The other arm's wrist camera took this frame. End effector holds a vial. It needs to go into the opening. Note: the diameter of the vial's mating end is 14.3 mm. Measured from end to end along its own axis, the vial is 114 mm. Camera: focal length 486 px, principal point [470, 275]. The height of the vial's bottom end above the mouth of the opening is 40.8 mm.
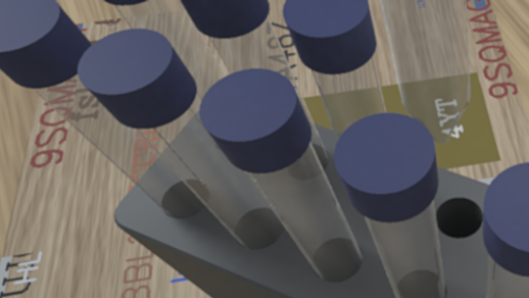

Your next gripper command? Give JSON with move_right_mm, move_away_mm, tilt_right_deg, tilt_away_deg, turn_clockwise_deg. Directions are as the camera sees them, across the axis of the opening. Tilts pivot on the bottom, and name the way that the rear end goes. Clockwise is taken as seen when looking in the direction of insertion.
{"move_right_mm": 3.3, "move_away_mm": 3.0, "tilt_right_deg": 2, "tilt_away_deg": -1, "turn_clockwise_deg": 0}
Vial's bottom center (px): [441, 137]
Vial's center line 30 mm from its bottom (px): [426, 20]
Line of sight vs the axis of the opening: 31 degrees
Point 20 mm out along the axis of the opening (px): [457, 179]
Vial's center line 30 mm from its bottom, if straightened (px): [431, 22]
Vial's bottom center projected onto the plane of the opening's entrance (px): [449, 226]
